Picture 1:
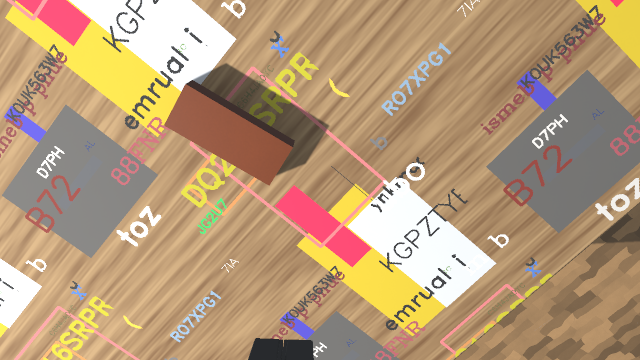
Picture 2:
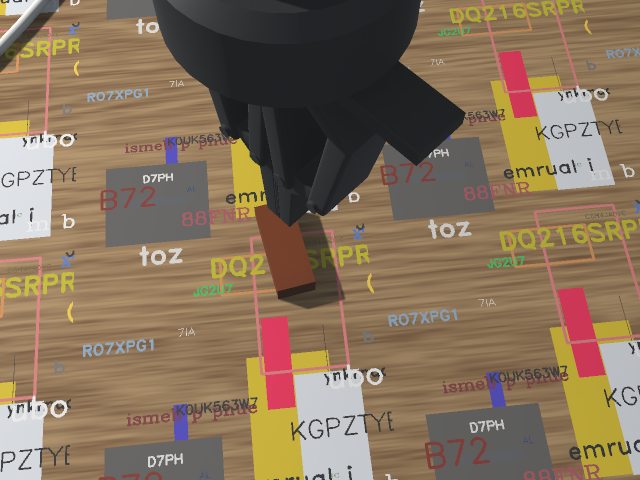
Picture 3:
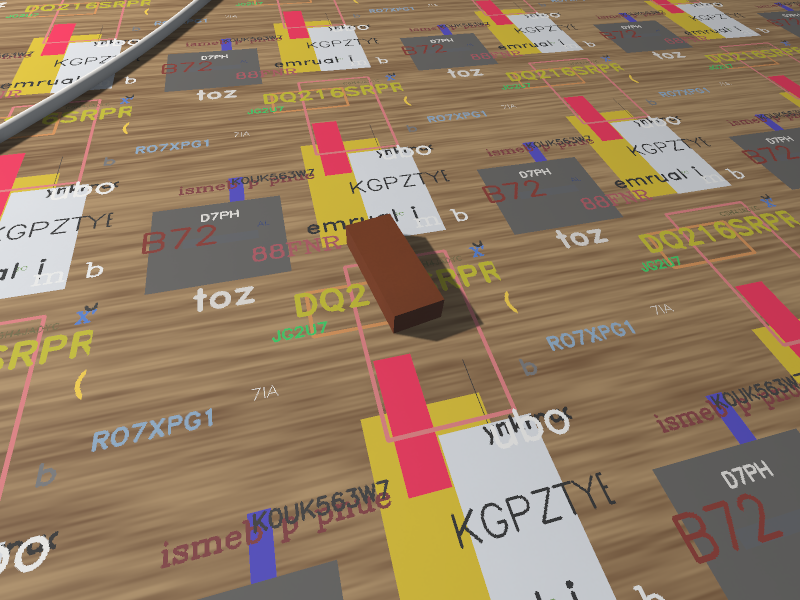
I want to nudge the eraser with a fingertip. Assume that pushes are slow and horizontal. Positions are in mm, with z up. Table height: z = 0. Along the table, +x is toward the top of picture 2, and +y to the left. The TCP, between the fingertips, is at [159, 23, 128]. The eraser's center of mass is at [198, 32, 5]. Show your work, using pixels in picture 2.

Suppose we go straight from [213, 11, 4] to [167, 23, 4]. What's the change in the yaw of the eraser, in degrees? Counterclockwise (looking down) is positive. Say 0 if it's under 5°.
Center of mass: [284, 248]
Path: [325, 223] to [301, 302]
Looking along the push, its line passes 17 mm left of the center of mass.
Pushing on the left turns it clockwise.
Answer: -23
